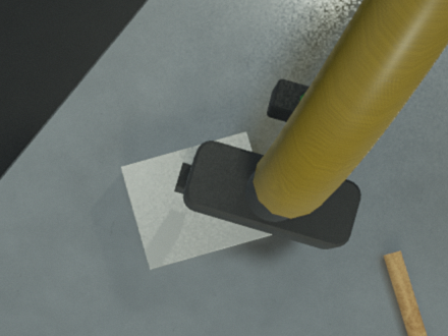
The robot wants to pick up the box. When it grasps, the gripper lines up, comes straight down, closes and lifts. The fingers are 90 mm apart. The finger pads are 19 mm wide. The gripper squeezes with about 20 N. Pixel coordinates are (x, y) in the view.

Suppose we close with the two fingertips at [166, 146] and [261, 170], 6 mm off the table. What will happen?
It slips out as the fingers close.
